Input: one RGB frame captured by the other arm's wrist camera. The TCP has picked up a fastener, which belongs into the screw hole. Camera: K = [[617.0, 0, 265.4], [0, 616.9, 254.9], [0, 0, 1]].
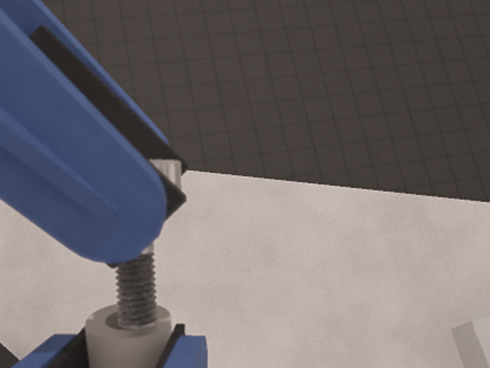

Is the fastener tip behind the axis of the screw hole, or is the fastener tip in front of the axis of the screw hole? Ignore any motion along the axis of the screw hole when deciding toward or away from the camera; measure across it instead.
In front
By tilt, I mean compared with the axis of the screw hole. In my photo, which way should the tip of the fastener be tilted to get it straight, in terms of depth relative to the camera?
Away from the camera
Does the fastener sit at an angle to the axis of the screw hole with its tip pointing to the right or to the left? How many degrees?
Left, 1°
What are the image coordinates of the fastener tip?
[137, 323]
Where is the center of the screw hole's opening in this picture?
[128, 319]
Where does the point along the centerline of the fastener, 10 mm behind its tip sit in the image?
[135, 274]
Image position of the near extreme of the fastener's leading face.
[138, 329]
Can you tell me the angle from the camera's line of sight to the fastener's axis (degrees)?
72°
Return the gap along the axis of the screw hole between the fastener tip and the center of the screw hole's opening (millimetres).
1 mm
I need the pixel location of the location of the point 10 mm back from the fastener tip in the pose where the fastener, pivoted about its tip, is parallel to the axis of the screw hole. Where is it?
[134, 277]
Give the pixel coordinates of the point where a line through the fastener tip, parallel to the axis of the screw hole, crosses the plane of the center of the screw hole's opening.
[138, 326]
